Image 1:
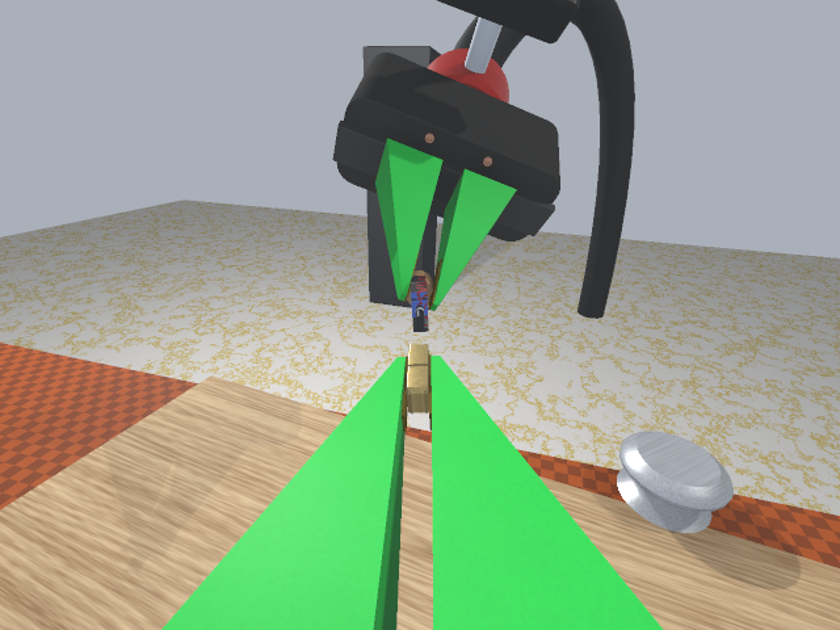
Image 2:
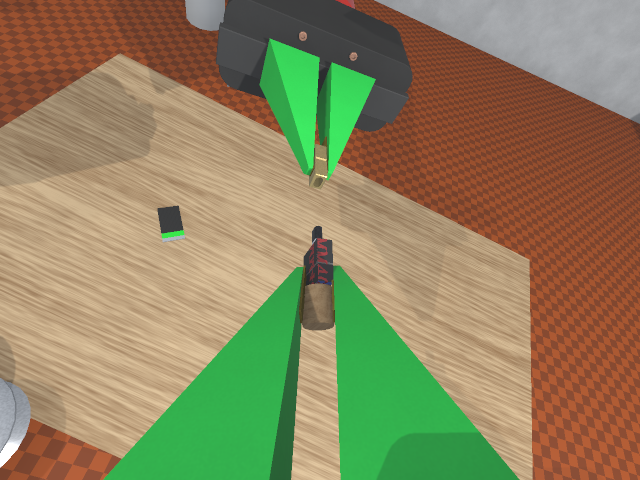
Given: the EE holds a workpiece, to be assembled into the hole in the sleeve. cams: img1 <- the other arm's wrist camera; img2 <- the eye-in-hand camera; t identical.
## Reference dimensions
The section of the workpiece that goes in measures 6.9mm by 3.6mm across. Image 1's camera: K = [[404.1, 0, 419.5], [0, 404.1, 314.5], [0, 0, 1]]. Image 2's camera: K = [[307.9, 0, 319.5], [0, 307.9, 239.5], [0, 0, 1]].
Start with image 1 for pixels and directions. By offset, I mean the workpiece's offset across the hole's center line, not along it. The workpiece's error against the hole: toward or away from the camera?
Away
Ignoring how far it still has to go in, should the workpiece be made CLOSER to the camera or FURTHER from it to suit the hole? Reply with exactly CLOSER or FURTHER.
CLOSER
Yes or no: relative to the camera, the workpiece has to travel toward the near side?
Yes
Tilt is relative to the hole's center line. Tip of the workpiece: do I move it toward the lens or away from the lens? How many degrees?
Away from the lens, 3°
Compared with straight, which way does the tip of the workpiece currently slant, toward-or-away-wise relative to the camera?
Toward the camera
